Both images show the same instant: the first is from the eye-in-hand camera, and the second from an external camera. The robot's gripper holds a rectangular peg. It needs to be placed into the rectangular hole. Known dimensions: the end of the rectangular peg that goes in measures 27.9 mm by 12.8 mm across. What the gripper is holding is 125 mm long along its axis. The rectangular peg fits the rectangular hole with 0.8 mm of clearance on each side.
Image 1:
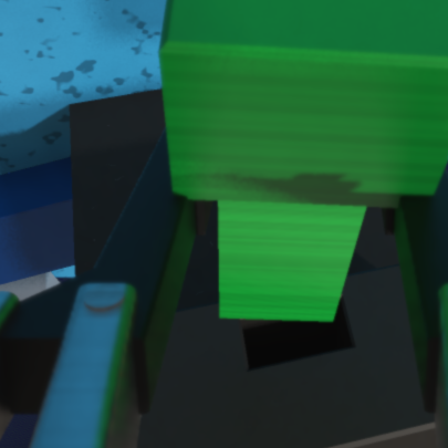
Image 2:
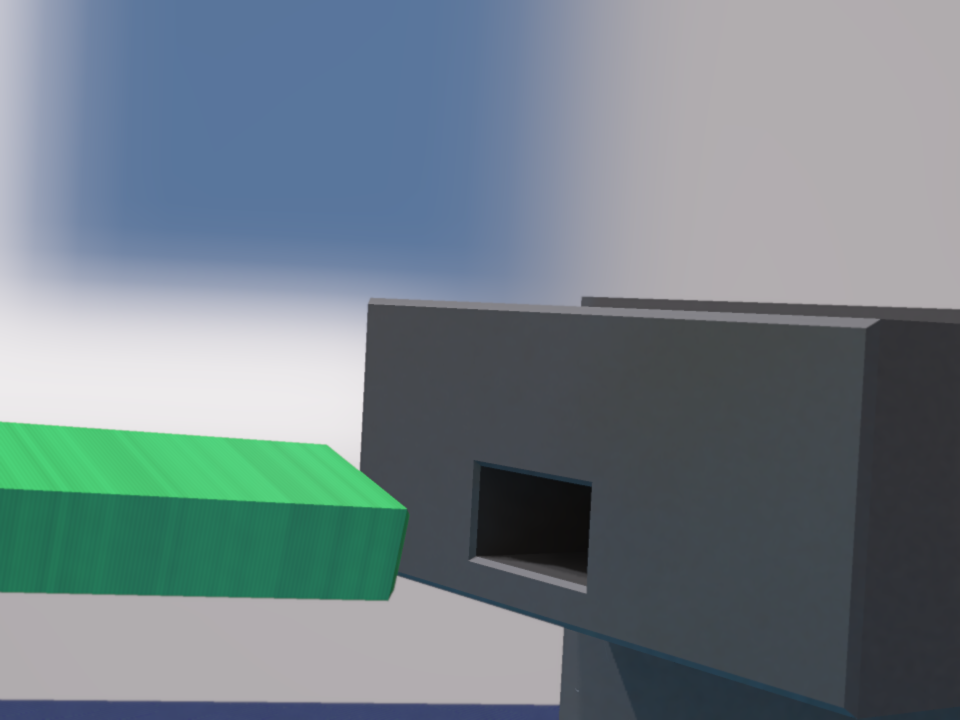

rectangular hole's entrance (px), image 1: (296, 331)
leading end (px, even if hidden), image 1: (277, 296)
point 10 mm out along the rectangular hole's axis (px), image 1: (295, 317)
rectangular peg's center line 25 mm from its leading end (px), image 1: (282, 255)
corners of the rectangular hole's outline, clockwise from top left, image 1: (240, 318), (340, 297), (352, 345), (248, 368)
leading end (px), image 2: (364, 519)
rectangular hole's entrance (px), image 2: (527, 523)
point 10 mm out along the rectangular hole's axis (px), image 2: (471, 525)
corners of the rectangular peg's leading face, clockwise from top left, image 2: (336, 455), (409, 515), (394, 589), (322, 523)
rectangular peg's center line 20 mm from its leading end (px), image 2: (227, 513)
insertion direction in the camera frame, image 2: [0.84, 0.03, 0.55]
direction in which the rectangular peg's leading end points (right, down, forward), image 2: [0.87, 0.09, 0.49]
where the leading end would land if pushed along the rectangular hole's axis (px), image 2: (546, 514)
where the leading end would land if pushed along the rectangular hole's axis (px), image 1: (280, 342)
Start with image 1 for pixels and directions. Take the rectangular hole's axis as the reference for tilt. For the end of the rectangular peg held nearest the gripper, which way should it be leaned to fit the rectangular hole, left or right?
left
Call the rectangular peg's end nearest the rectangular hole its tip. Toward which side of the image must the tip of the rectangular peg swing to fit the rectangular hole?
Right
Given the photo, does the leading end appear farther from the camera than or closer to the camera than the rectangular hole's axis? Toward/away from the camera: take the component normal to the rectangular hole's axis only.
closer
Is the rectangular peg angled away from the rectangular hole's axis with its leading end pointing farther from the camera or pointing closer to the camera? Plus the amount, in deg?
3° farther
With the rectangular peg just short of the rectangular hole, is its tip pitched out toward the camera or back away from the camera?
Back away from the camera
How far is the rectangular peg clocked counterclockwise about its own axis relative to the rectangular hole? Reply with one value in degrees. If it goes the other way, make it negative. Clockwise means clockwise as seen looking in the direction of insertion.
-12
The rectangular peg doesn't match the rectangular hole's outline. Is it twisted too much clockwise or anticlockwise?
clockwise
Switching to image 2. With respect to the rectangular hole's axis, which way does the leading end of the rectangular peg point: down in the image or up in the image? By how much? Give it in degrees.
4° down
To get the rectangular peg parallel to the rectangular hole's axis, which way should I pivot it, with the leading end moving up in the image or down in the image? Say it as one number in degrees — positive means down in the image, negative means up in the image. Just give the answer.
-4
